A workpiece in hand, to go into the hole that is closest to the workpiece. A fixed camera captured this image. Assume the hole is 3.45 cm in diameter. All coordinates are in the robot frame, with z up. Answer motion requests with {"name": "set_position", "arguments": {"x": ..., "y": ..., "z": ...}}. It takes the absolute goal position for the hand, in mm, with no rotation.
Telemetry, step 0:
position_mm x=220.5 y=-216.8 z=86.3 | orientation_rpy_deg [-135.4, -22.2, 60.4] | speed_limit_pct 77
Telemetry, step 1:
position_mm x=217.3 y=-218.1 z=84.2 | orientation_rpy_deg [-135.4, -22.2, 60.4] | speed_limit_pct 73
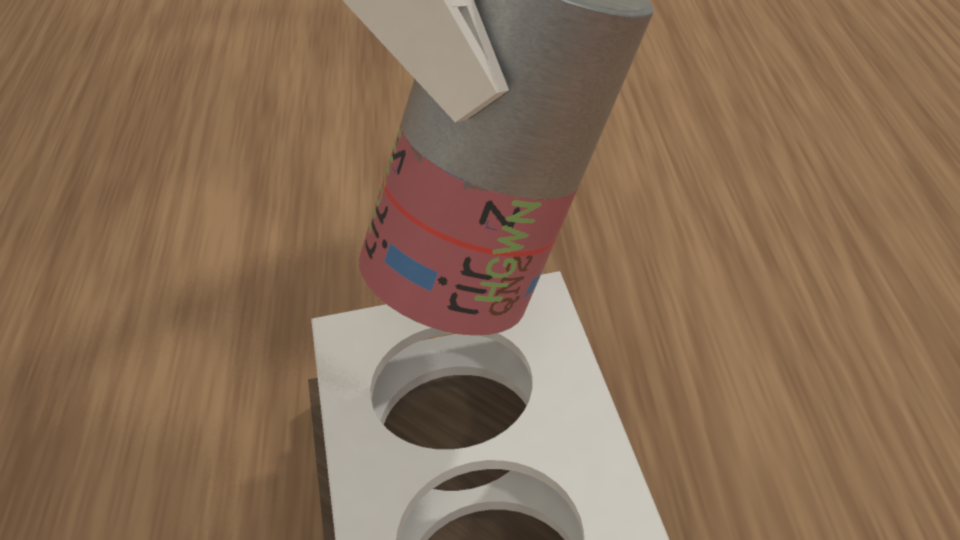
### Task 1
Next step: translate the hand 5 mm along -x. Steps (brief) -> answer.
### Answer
Now at x=217.3 y=-218.1 z=84.2
Move by x=-5.0 y=0.0 z=0.0
x: 217.3 - 5.0 = 212.3
y: -218.1 + 0.0 = -218.1
z: 84.2 + 0.0 = 84.2
Answer: {"name": "set_position", "arguments": {"x": 212.3, "y": -218.1, "z": 84.2}}
